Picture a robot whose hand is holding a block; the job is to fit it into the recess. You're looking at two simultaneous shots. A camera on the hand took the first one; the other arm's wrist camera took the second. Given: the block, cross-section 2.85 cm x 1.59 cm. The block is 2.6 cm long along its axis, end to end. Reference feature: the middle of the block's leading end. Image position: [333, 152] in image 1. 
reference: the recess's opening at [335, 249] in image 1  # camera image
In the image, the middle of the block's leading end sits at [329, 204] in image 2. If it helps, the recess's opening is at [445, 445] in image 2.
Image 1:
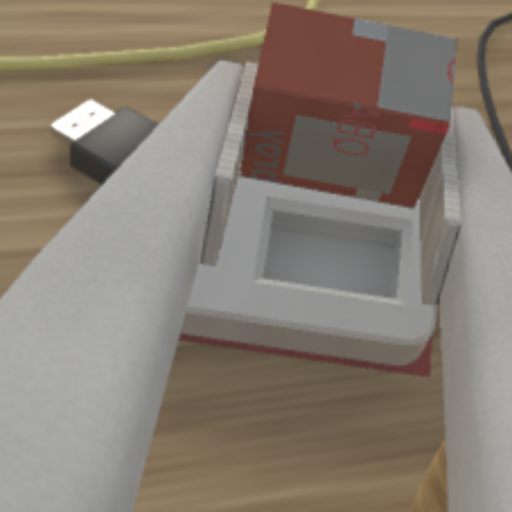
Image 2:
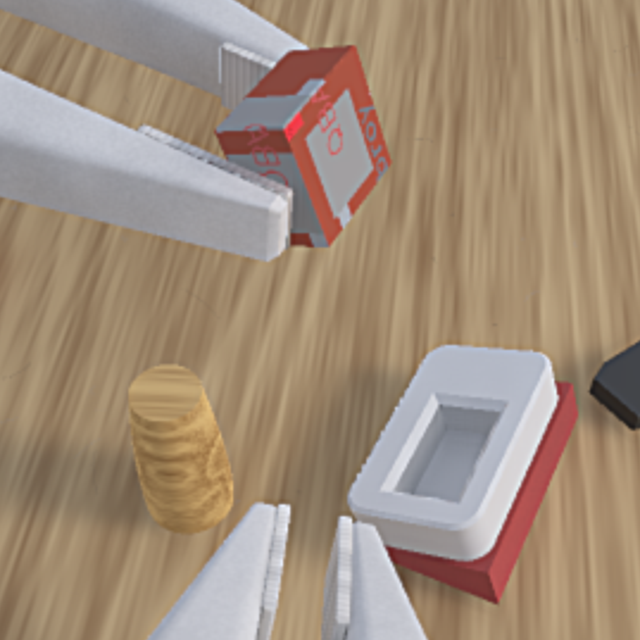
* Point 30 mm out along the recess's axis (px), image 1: [357, 182]
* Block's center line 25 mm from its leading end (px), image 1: [358, 64]
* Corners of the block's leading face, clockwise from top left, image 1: [256, 96], [422, 128], [413, 210], [239, 177]
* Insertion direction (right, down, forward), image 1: [-0.18, 0.59, 0.79]
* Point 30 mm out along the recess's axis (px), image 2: [413, 351]
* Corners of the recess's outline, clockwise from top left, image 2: [437, 399], [498, 405], [454, 496], [390, 485]
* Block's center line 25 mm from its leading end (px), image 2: [287, 91]
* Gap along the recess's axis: 62.0 mm
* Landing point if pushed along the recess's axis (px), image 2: [407, 415]
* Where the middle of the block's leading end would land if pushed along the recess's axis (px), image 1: [290, 304]

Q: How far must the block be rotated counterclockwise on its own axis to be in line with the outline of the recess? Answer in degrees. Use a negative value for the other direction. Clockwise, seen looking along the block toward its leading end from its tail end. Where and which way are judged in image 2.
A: 1

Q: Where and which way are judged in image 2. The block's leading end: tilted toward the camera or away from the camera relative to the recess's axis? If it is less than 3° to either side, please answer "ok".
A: ok

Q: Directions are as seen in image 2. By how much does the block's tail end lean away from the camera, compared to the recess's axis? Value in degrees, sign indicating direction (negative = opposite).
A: 0

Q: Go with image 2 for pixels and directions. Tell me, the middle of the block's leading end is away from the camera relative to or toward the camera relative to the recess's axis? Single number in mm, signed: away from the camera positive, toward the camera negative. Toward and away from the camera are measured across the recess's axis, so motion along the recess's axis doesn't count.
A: 14.7

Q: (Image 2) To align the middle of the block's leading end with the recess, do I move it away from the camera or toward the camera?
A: Toward

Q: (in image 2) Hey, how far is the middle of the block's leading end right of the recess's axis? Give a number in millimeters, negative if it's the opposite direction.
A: -6.4

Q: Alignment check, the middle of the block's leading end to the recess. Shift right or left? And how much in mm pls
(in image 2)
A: Right, 6.4 mm

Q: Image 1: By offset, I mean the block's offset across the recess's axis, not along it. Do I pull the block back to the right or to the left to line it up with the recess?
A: right

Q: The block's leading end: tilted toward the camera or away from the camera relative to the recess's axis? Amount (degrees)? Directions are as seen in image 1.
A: 0°
